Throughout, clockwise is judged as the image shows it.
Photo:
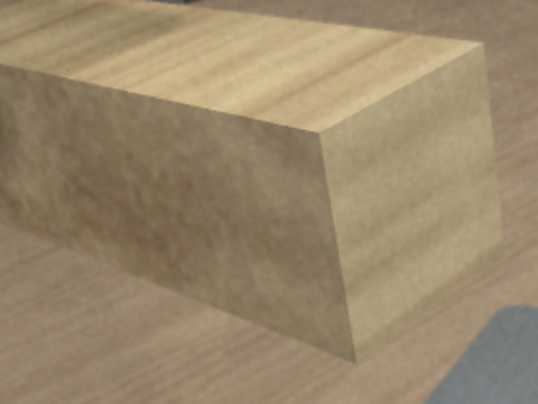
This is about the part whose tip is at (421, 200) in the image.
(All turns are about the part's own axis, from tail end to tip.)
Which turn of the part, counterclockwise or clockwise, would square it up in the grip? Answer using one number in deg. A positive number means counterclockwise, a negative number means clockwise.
-8.6

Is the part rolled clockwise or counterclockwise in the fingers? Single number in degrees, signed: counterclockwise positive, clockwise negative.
8.6
